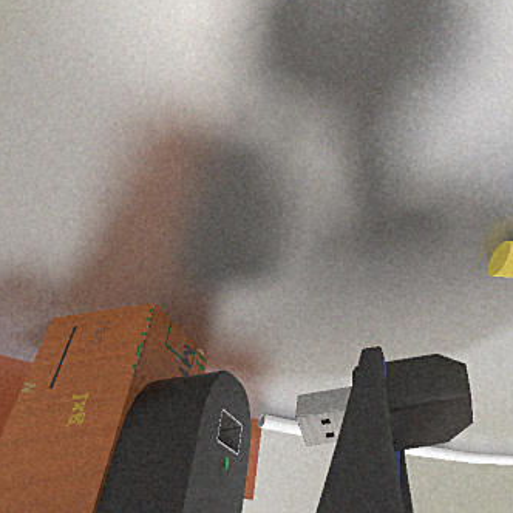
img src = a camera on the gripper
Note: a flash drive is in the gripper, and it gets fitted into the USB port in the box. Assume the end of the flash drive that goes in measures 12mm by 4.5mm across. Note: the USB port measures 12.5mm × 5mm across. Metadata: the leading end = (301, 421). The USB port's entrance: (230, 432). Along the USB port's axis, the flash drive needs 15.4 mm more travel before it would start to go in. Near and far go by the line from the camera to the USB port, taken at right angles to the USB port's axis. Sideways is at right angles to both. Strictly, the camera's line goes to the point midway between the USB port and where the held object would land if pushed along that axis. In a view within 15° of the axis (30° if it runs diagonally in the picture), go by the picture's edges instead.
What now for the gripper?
Roll the flash drive 13.0° counterclockwise, as seen from its rear end. Then push it straight in.

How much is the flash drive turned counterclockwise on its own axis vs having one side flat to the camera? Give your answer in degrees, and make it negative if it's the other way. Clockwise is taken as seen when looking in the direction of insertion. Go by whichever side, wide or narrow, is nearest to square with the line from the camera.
-27.9
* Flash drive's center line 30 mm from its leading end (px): (440, 398)
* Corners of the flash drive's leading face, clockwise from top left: (297, 394), (308, 424), (306, 447), (294, 417)
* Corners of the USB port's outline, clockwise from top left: (222, 410), (241, 426), (237, 453), (217, 439)
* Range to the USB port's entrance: 14.1 cm
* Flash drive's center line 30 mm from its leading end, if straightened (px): (440, 400)
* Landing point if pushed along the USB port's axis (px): (230, 432)
